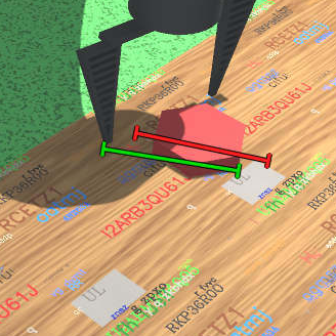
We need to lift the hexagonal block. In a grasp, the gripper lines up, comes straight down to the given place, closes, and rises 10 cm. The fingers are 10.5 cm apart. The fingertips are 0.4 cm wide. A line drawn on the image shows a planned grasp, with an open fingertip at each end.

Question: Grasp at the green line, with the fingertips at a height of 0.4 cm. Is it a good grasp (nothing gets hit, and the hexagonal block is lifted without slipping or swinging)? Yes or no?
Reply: No
